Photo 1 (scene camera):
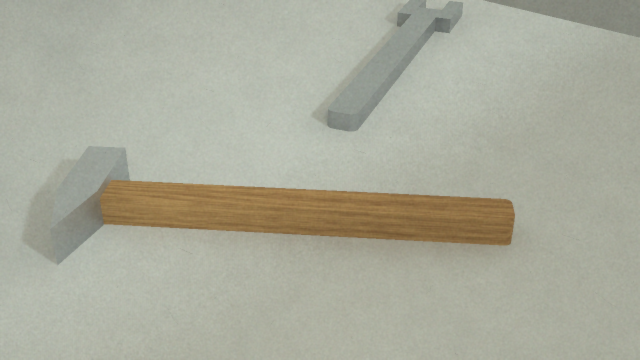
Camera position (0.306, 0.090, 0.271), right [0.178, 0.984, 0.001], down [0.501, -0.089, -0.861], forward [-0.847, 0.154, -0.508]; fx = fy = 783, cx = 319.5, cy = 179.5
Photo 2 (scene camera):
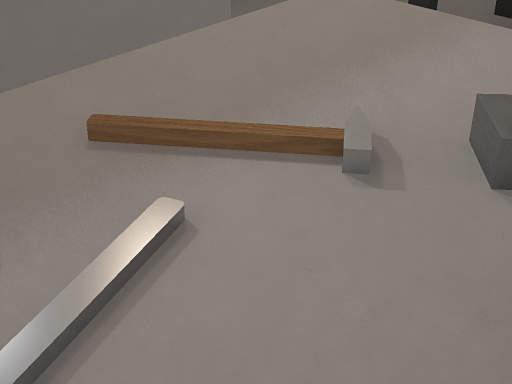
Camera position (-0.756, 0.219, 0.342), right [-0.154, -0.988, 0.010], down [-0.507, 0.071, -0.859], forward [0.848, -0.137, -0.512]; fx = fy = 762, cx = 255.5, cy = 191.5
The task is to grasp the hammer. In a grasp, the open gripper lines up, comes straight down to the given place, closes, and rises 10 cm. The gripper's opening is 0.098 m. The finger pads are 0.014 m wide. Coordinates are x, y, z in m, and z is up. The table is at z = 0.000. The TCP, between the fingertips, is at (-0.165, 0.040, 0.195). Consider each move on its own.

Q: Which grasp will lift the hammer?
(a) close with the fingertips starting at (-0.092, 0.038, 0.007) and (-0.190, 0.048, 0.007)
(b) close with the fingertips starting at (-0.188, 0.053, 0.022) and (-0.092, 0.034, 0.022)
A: (a)

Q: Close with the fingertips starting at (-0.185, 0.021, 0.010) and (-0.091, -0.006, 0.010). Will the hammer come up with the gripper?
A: No

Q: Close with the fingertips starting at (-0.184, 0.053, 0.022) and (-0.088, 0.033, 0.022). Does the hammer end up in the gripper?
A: No

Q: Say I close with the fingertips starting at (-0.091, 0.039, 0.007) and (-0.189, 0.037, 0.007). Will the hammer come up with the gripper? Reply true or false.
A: true

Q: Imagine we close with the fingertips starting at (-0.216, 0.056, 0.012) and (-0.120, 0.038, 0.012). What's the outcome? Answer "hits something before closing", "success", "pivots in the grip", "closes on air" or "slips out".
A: hits something before closing

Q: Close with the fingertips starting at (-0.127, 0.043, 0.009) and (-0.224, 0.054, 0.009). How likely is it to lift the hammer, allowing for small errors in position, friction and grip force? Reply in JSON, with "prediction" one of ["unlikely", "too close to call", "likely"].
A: {"prediction": "unlikely"}

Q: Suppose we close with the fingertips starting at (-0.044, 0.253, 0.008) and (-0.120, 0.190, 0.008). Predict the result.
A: It swings in the fingers, since they grip too far from its center of mass.
